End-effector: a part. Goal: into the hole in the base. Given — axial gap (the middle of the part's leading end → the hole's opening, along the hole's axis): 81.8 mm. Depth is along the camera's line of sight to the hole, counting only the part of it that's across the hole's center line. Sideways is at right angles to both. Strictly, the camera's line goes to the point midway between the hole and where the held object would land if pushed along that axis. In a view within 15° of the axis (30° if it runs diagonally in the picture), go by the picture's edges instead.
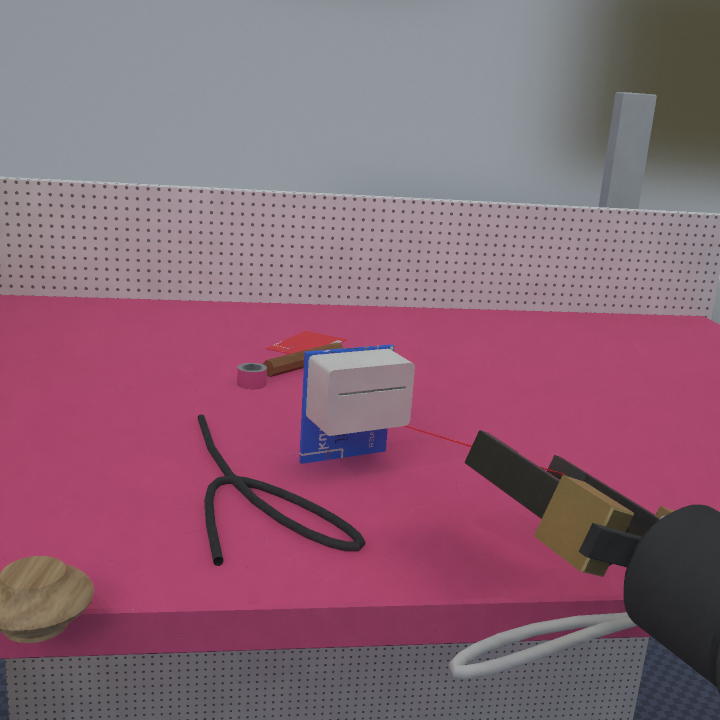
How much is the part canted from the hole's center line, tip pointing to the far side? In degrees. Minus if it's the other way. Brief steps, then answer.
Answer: Tip at [434, 434]
30 mm back along its center line: [467, 444]
If it were straight, that would be at [459, 452]
The difference has a component of 2.6 px to the far side
At about 1.23 px/mm, that's 2.6 / 1.23 = 2.1 mm
Its tail end leans asin(2.1 / 30) = 4° that way, so its tip points to the near side
Final answer: -4
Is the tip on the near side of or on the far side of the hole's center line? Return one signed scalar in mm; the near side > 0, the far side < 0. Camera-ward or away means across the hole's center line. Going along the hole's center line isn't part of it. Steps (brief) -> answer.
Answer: Tip at [434, 434], hole at [373, 391]
Gap along the axis ≈ 81.8 mm
Pushed straight in, it lands at [375, 392]
Its miss has a component of 2.3 px to the far side
Scale that way ≈ 1.14 px/mm
Offset = 2.3 / 1.14 = 2.0 mm
Final answer: -2.0
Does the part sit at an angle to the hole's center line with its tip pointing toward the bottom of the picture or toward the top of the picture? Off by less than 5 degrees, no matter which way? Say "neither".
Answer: down
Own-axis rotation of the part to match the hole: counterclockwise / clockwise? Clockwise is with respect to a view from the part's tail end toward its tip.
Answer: counterclockwise
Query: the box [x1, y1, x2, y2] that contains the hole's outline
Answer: [340, 386, 405, 395]
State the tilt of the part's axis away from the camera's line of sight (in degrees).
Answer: 45 degrees
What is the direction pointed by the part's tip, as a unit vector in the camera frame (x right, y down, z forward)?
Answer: [-0.62, -0.15, 0.77]
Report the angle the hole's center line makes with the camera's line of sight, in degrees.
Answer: 35 degrees
